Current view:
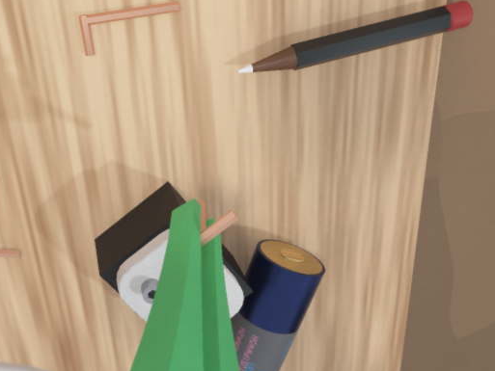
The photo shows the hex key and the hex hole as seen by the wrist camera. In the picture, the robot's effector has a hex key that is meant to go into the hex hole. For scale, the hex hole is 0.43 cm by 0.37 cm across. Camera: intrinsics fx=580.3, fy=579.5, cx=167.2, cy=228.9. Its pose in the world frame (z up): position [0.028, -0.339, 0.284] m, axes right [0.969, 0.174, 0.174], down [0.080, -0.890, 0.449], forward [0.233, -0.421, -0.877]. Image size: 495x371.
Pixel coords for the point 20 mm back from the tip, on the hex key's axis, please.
(201, 221)
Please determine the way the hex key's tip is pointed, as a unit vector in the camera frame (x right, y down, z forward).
[0.04, -0.33, 0.94]
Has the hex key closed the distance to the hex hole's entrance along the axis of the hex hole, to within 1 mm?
Yes
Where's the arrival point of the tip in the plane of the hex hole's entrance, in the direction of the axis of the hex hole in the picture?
(200, 203)
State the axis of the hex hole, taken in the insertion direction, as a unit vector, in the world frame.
[0.00, 0.00, -1.00]
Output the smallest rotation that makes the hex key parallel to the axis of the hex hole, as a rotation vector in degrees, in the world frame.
[5, 14, 0]
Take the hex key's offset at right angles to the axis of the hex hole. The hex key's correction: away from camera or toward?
Away from the camera.
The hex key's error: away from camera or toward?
Toward the camera.
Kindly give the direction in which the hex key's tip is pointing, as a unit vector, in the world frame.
[0.23, -0.09, -0.97]
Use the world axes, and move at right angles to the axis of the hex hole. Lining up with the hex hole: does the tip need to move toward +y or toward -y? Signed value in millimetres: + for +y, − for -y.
-41
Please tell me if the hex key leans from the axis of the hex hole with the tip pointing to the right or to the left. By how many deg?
Right, 9 degrees
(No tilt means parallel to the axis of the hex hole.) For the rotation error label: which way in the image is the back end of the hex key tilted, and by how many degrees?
Left, 9°
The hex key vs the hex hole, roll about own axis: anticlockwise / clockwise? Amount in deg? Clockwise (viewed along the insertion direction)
Can't tell exactly from this view: somewhere between 25 degrees clockwise and 5 degrees anticlockwise. I'd look again from closer, or from another side.
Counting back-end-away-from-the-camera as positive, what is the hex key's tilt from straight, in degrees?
-11 degrees
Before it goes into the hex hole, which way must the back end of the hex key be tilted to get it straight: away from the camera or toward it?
The back end must be tilted 11° away from the camera.
